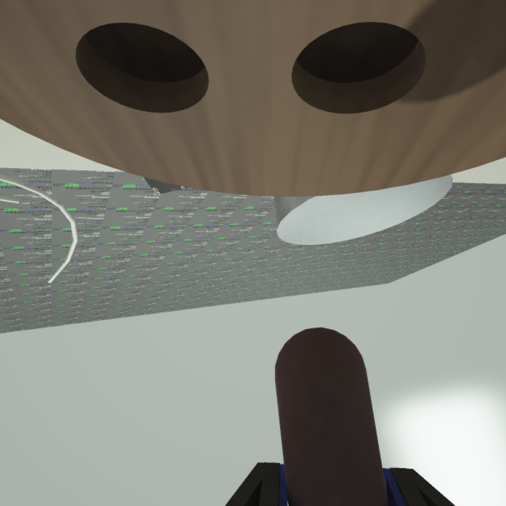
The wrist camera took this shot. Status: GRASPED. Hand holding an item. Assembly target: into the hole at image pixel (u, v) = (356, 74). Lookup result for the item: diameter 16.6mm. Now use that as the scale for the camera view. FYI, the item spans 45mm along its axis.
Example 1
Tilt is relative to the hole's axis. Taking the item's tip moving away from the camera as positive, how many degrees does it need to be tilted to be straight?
3.3°
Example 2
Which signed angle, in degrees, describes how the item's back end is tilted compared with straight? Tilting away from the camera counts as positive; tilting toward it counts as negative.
+3.3°
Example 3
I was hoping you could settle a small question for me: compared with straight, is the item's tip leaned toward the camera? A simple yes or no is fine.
Yes
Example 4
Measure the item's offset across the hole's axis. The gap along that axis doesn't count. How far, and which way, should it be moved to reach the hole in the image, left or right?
8 mm right
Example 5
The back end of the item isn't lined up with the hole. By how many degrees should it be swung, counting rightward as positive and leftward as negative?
-7.0°
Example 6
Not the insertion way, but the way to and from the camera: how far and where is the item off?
29 mm too far from the camera
